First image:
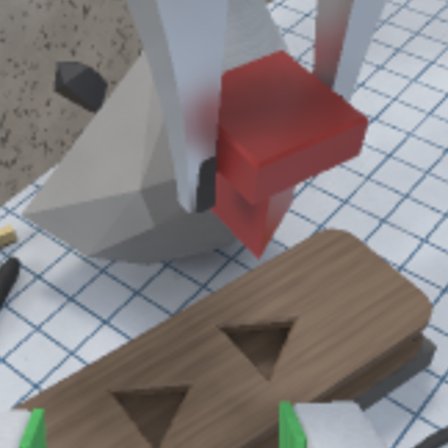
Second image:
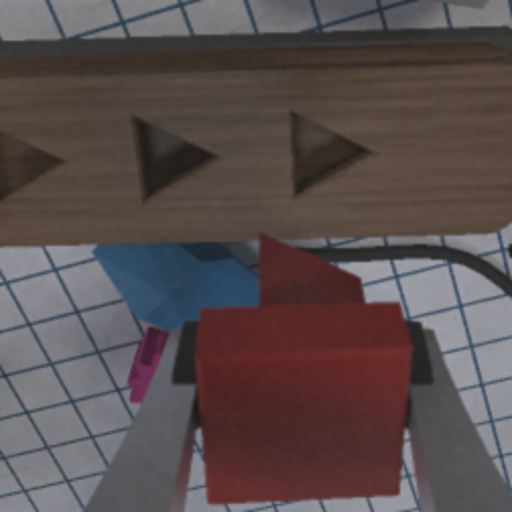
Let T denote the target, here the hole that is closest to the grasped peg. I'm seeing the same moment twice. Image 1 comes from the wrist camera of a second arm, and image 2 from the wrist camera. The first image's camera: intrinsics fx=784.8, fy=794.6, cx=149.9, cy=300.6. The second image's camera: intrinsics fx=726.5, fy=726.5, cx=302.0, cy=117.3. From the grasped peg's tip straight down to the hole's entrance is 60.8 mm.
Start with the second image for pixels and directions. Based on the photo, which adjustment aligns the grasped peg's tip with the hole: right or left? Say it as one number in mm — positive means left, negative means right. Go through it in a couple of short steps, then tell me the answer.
Leading end at (293, 279), hole at (321, 155)
Gap along the axis ≈ 60.8 mm
Pushed straight in, it lands at (296, 156)
Its miss has a component of 24.9 px left
Scale that way ≈ 3.43 px/mm
Offset = 24.9 / 3.43 = 7.3 mm
Answer: -7.3
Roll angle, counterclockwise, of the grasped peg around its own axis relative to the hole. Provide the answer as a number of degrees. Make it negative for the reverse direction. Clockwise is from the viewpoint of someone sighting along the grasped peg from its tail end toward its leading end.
-2
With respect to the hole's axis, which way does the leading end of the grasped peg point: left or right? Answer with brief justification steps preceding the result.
Leading end at (293, 279)
30 mm back along its center line: (301, 385)
If it were straight, that would be at (292, 380)
The difference has a component of 9.0 px right
At about 5.66 px/mm, that's 9.0 / 5.66 = 1.6 mm
Its tail end leans asin(1.6 / 30) = 3° that way, so its leading end points left
Answer: Left
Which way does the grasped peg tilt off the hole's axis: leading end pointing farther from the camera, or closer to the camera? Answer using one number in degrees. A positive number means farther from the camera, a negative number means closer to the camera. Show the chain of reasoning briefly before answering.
If it were straight, the grasped peg would be seen about 35° from end-on
It's seen about 38° from end-on
Its tail end leans 38 - 35 = 3° farther from the camera, so its leading end points closer to the camera
Answer: -3
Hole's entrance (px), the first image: (260, 339)
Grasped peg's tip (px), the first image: (252, 222)
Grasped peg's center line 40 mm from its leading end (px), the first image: (271, 104)
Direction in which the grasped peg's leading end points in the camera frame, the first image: [-0.01, 0.63, 0.77]
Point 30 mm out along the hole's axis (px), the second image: (323, 207)
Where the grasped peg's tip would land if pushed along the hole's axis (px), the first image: (244, 349)
